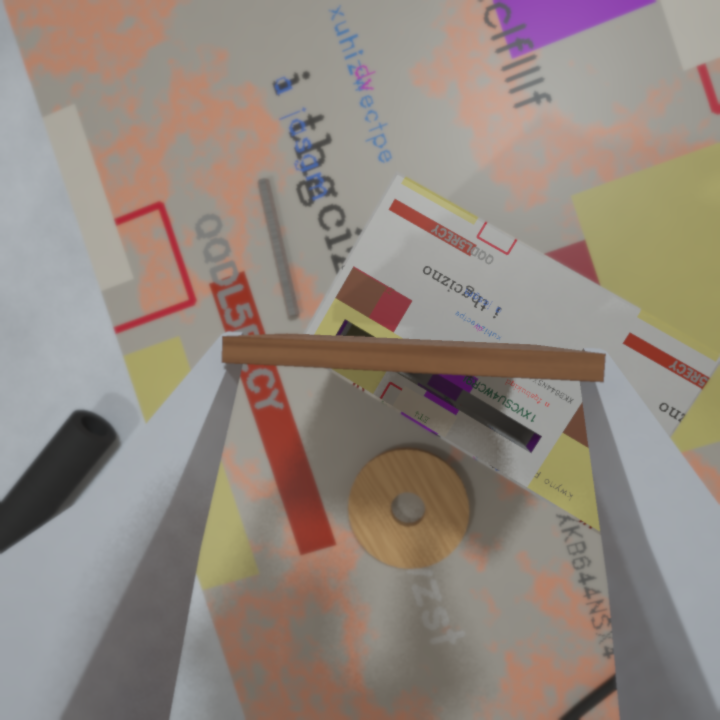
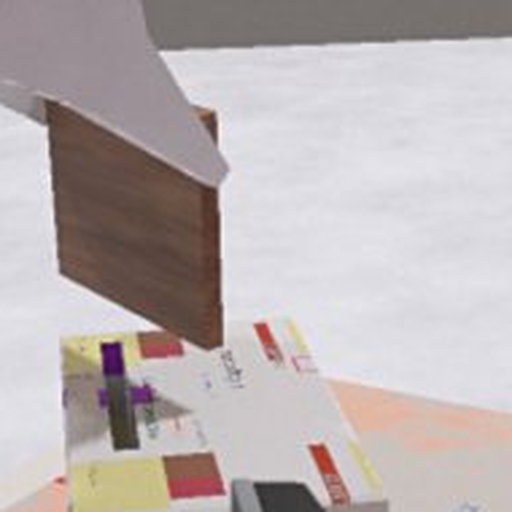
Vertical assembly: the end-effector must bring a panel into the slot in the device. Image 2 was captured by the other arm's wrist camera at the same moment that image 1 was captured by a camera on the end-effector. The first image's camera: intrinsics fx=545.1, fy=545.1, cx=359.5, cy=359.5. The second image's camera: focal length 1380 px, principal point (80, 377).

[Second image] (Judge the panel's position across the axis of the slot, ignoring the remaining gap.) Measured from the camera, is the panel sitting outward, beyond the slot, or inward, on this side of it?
Outward
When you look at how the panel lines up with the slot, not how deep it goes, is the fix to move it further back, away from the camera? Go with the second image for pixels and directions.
No
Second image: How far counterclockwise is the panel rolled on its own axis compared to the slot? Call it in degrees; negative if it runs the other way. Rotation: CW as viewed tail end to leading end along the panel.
28
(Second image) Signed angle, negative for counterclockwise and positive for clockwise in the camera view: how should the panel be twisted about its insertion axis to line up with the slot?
28°
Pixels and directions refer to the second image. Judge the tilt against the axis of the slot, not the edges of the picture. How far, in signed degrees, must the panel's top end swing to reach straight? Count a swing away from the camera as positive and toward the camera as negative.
+2°
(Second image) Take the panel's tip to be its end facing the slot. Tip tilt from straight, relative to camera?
2° away from the camera.
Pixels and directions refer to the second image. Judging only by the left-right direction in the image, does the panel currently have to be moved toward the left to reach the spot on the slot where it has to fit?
Yes
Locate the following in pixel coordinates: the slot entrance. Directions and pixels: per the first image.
(436, 385)
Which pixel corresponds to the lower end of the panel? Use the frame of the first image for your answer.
(408, 347)
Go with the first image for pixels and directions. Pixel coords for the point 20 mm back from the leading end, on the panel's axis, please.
(407, 351)
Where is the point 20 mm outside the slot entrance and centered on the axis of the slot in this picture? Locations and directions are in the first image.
(438, 394)
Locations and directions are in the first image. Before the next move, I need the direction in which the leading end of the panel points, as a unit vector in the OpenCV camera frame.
[0.09, -0.06, 0.99]
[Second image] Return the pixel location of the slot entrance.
(118, 390)
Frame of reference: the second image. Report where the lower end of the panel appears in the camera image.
(134, 308)
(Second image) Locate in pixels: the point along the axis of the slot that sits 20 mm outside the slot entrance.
(110, 291)
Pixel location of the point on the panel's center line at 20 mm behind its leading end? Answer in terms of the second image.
(129, 209)
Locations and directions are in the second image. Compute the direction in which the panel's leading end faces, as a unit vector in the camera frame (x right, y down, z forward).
[0.07, 0.91, 0.40]
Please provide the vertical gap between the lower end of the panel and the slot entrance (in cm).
1.3
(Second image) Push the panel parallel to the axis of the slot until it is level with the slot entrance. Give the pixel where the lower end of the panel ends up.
(138, 369)
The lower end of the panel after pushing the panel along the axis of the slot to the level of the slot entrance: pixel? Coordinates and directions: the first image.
(409, 346)
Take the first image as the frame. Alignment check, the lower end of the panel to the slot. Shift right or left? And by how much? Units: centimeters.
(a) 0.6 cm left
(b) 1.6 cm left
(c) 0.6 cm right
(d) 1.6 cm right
c
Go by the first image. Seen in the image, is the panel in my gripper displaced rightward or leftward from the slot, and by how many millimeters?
Leftward, 6 mm
